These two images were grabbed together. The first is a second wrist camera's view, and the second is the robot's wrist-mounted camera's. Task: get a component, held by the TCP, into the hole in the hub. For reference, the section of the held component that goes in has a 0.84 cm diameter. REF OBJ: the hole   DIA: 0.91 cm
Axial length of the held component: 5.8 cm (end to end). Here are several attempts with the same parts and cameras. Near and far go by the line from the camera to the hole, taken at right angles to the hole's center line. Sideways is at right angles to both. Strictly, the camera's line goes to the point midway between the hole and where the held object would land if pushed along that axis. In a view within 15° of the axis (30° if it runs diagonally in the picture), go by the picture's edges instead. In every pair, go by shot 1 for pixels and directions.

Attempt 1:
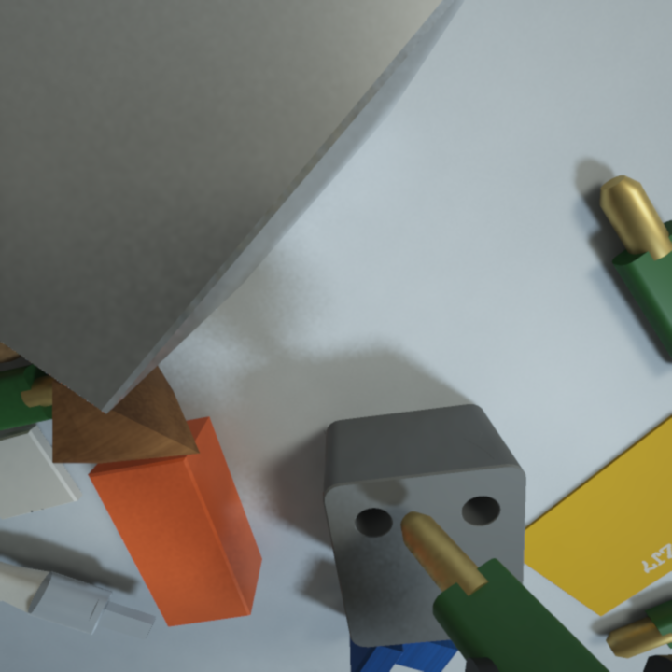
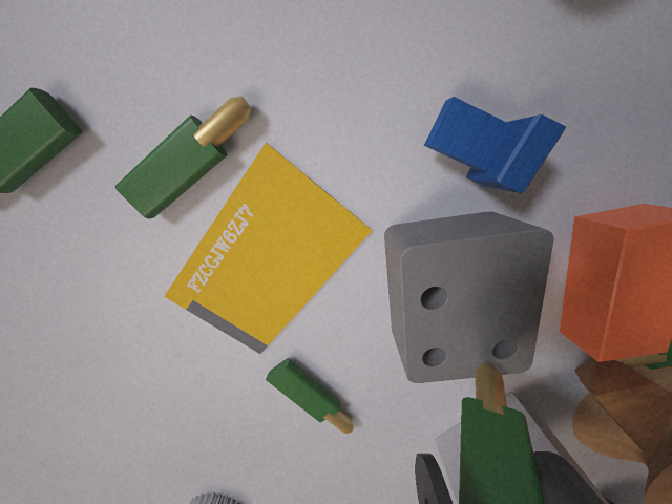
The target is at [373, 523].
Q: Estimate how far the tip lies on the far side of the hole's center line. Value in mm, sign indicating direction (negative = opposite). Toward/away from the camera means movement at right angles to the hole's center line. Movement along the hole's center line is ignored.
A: -3.8

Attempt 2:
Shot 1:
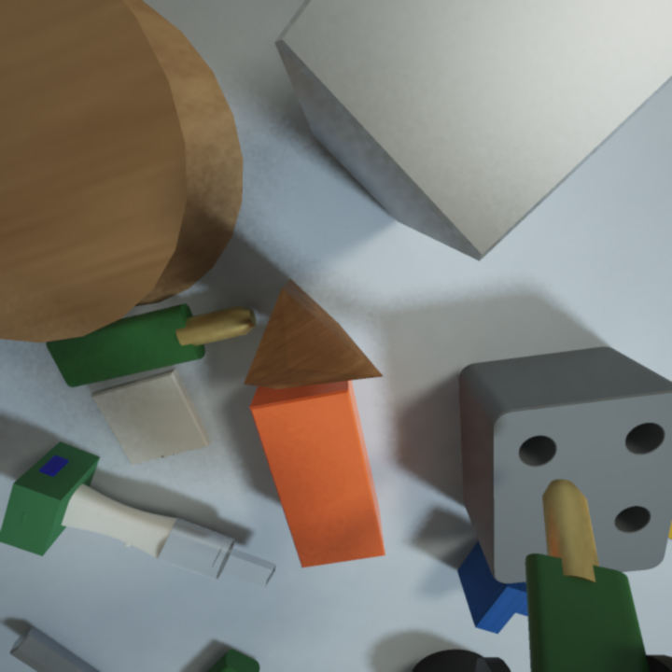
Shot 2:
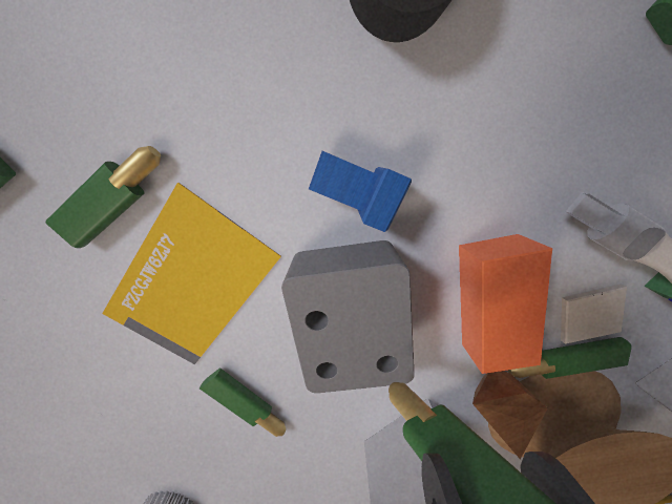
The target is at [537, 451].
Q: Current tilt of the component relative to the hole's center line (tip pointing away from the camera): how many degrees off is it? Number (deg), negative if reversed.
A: -2
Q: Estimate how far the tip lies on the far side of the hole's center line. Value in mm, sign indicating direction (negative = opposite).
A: 0.1

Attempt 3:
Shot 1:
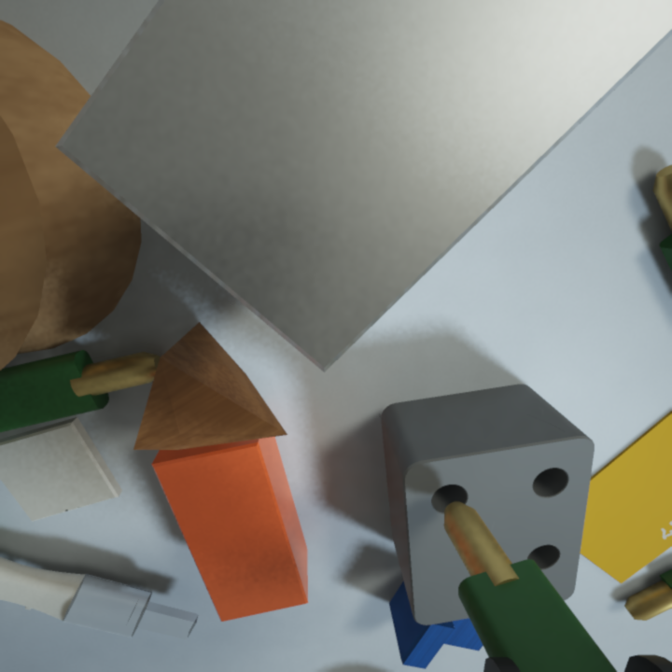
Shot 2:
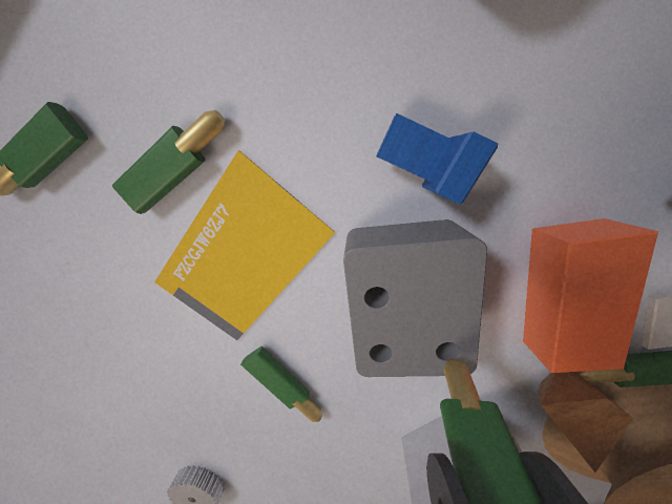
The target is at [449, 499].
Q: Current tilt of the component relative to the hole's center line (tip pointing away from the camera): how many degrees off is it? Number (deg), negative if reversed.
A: -3
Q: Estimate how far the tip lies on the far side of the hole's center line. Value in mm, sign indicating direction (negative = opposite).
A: -1.4

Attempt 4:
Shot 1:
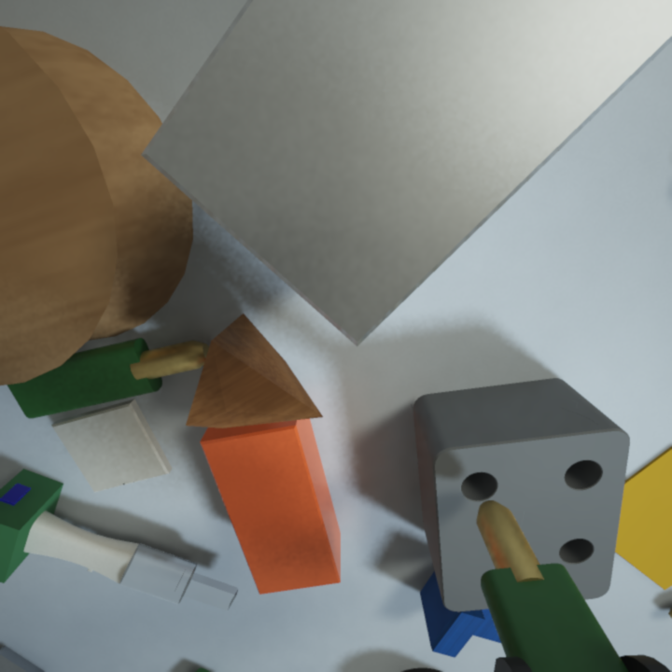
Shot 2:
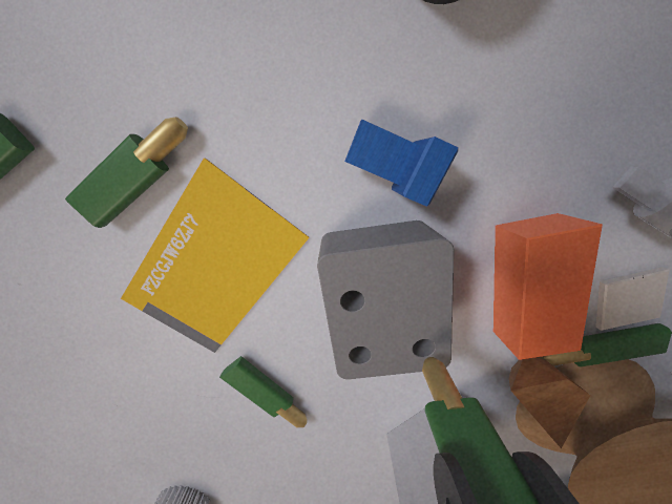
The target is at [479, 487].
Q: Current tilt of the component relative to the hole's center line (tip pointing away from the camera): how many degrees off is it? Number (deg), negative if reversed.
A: 0
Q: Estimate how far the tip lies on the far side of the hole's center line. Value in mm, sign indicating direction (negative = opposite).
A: 0.0
